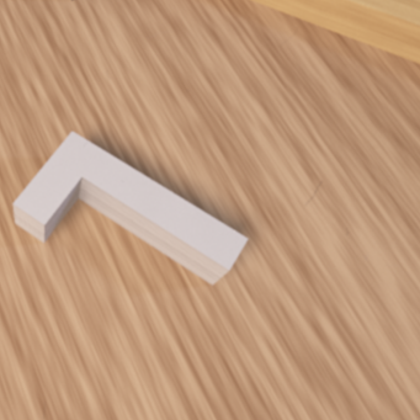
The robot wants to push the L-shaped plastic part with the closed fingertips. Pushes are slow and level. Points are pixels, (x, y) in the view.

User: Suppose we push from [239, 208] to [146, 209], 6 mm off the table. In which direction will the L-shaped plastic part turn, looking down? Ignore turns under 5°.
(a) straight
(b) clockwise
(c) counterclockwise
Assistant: b
